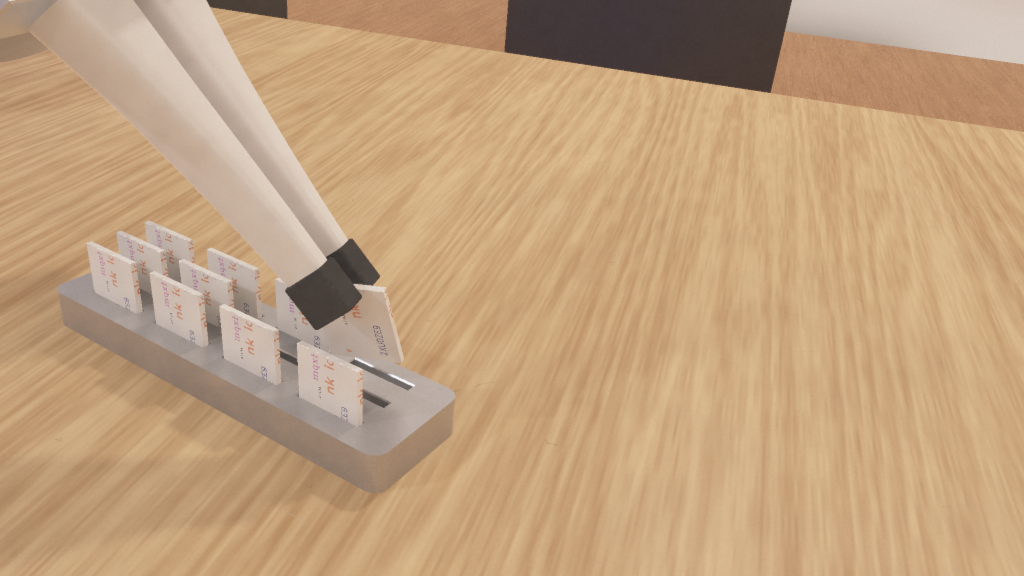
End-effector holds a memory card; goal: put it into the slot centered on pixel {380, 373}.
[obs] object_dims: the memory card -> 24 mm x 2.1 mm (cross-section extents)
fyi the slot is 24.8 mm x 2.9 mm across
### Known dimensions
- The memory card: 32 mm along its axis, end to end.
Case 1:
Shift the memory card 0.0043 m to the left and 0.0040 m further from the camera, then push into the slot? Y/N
No. That move goes the wrong way. Tilt the memory card's rear end 11 degrees to the right and 15 degrees further from the camera, pivoting on its lower end. Twist it 19 degrees clockwise, as seen from its rear end. Shift the memory card 0.0043 m to the right and 0.0040 m further from the camera. Then guide it straight in.
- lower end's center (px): [367, 356]
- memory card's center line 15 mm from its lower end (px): [357, 324]
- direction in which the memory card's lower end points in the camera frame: [0.08, 0.71, 0.70]
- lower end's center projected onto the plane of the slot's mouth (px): [367, 380]
